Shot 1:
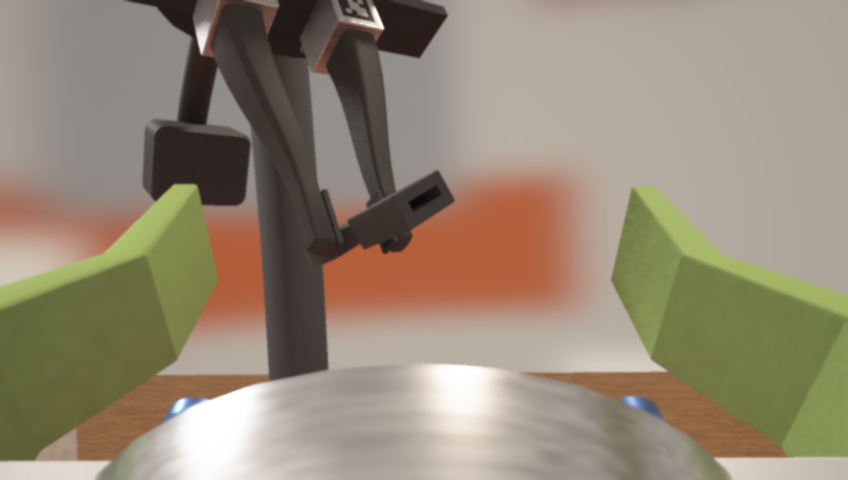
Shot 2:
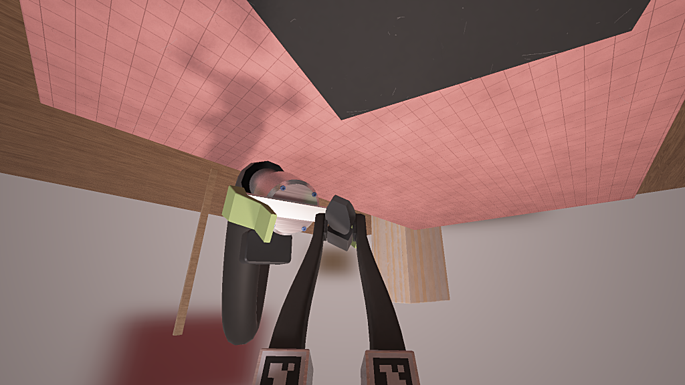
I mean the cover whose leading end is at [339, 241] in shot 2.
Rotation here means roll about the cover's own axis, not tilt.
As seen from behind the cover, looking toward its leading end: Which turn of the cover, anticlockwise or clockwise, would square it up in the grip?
Anticlockwise
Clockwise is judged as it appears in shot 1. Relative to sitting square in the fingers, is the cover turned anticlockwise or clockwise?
Anticlockwise
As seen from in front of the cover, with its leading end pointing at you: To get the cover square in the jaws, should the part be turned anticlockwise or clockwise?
Clockwise
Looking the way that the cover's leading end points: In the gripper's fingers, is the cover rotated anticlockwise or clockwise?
Clockwise
